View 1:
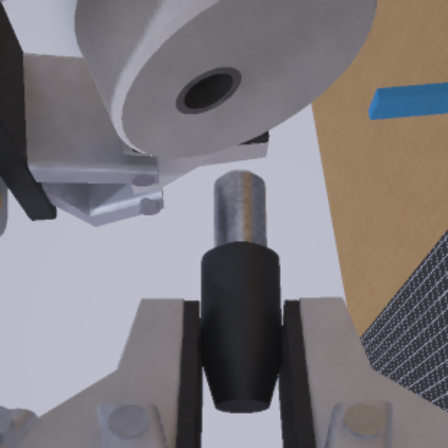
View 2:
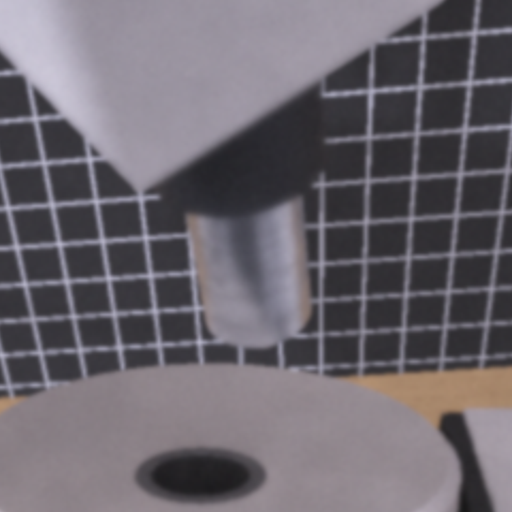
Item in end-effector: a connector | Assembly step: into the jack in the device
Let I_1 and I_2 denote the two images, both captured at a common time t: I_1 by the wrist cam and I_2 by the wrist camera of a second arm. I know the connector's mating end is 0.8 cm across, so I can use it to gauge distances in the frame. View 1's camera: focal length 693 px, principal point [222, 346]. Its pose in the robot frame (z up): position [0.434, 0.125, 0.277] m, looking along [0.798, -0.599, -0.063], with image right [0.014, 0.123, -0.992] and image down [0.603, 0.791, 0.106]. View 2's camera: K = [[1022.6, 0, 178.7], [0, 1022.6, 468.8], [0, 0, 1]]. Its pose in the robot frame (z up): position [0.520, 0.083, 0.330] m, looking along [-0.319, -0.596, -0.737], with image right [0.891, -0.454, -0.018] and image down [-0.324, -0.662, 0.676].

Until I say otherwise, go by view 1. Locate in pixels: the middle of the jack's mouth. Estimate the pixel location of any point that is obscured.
[208, 91]

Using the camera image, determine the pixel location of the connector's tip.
[239, 179]

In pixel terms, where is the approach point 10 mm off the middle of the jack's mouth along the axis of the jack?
[235, 147]

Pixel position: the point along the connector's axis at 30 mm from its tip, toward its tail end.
[241, 364]

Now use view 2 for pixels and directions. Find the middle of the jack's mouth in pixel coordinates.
[200, 474]

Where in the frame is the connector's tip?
[259, 322]

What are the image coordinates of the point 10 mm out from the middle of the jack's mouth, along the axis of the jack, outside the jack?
[199, 359]

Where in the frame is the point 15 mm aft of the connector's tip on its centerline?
[236, 151]

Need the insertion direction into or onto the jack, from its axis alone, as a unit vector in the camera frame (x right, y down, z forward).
[0.01, 0.91, 0.42]

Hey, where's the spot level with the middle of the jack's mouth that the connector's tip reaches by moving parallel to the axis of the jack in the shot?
[256, 476]

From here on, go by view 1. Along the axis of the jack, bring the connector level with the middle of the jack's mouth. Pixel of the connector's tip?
[205, 108]

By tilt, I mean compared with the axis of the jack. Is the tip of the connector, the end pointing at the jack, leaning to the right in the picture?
Yes

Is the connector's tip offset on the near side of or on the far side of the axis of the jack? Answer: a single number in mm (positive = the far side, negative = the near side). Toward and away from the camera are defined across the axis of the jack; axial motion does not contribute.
4.3

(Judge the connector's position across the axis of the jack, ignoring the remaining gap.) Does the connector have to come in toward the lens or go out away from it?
in

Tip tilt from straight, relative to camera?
15° away from the camera.

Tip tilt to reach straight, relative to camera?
15° toward the camera.

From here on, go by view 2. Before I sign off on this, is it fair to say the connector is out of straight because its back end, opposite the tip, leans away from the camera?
No

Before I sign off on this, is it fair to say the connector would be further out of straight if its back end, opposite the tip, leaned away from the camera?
No
